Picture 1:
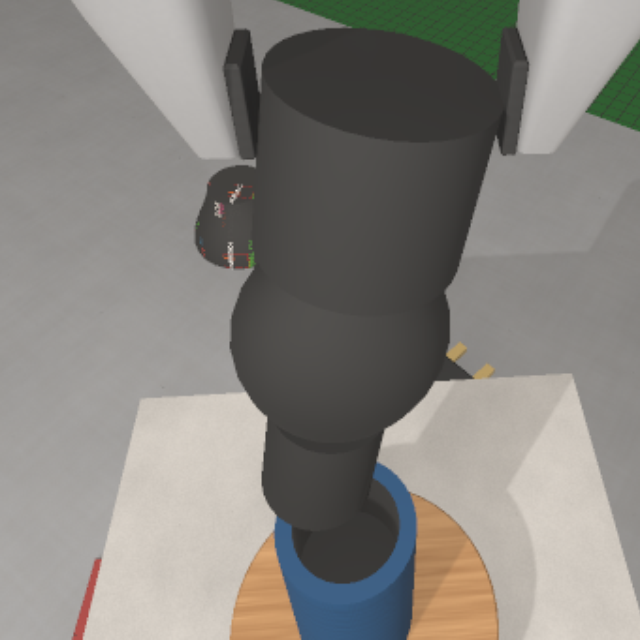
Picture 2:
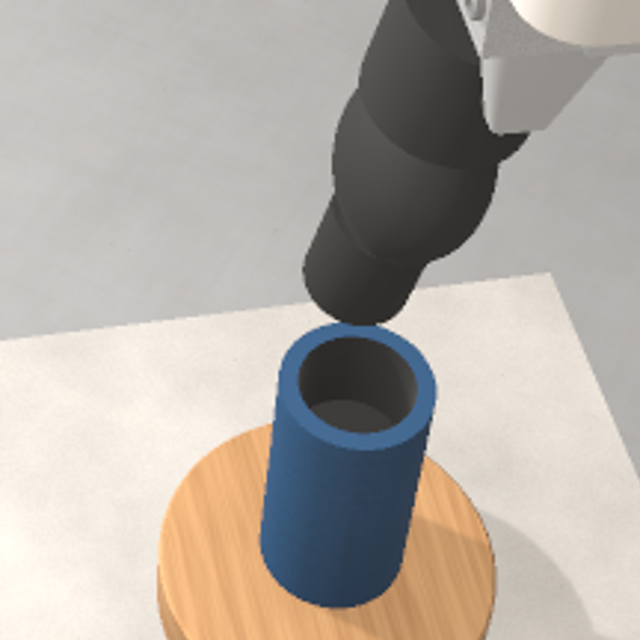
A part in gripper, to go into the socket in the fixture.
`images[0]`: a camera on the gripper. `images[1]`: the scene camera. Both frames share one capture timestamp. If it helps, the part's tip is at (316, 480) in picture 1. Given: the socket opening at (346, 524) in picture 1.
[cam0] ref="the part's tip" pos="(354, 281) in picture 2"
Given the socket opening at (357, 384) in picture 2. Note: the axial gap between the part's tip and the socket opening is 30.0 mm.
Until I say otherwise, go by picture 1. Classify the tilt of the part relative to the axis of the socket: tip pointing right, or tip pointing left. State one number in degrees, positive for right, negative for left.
-10

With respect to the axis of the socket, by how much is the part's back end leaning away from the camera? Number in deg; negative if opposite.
5

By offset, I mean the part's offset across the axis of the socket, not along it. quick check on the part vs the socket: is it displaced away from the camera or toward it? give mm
toward the camera, 1.7 mm

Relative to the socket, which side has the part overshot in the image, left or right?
Left

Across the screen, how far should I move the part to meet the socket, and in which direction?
5.3 mm to the right
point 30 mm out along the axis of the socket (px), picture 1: (339, 467)
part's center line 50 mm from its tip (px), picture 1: (344, 315)
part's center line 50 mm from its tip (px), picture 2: (420, 147)
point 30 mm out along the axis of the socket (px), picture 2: (371, 297)
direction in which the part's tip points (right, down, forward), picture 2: [-0.15, 0.62, 0.77]
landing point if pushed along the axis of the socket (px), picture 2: (341, 367)
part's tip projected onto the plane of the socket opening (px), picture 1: (325, 536)
